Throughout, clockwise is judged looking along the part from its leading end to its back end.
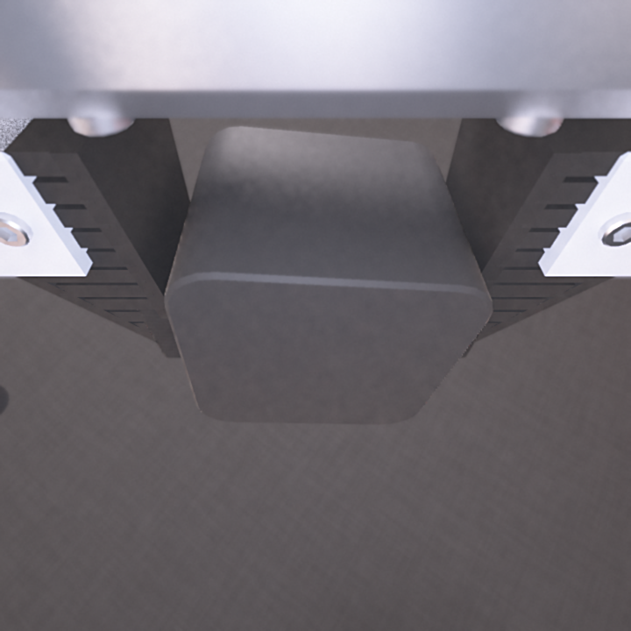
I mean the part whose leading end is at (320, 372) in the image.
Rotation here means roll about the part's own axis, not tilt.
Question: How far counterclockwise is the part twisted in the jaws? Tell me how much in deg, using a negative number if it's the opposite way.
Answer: -6

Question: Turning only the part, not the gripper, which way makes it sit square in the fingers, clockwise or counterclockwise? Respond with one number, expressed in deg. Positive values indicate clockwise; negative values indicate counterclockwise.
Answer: -6
